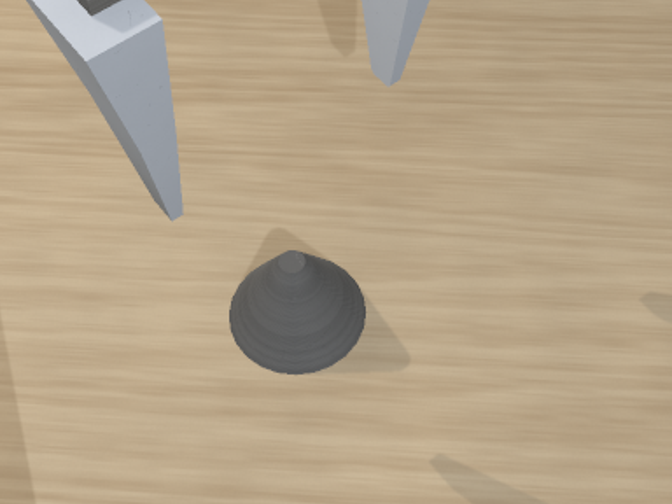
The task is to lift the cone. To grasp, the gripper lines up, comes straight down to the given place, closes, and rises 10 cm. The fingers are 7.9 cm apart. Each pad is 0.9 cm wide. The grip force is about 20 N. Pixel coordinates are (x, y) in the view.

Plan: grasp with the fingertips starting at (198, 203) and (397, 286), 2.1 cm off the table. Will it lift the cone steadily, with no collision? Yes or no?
No
